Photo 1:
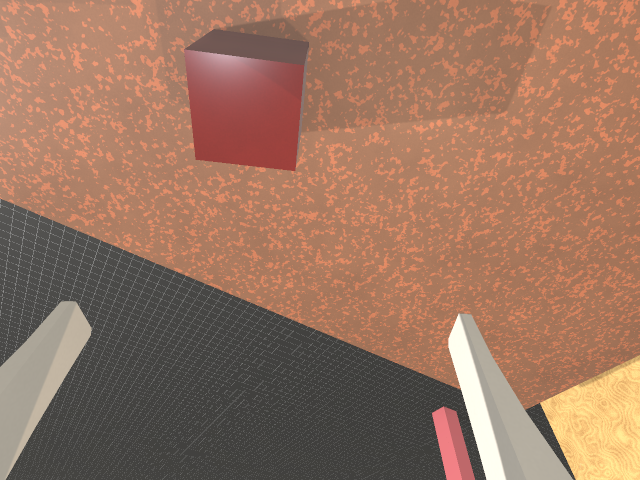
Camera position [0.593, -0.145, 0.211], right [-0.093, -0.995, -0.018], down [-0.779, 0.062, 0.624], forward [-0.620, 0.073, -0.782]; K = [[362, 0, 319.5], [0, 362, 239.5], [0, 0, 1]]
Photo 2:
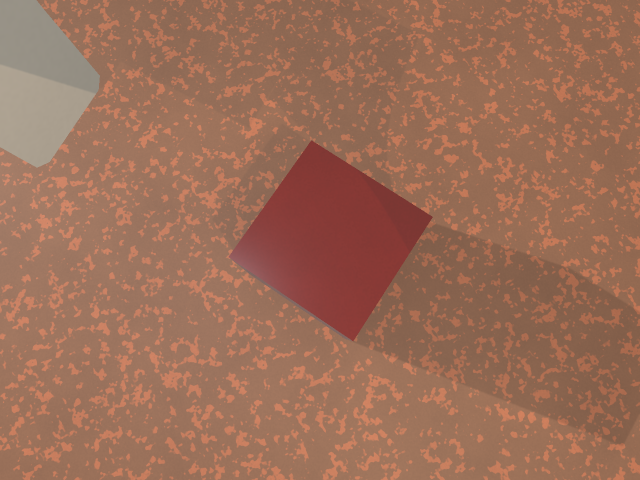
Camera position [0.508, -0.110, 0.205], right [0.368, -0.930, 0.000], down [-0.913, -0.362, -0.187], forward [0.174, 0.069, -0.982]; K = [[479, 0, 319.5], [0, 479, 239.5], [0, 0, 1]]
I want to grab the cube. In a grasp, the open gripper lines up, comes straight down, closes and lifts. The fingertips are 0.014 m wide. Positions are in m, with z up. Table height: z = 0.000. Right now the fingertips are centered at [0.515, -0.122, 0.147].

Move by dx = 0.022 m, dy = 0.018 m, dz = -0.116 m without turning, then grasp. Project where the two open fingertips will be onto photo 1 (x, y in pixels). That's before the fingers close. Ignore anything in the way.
[150, 102] and [358, 108]

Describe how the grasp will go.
It's held firmly, and lifts cleanly.

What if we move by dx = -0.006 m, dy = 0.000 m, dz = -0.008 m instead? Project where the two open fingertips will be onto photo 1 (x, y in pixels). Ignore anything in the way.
[108, 307] and [443, 317]

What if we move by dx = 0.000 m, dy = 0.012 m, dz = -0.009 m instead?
[62, 293] and [405, 304]
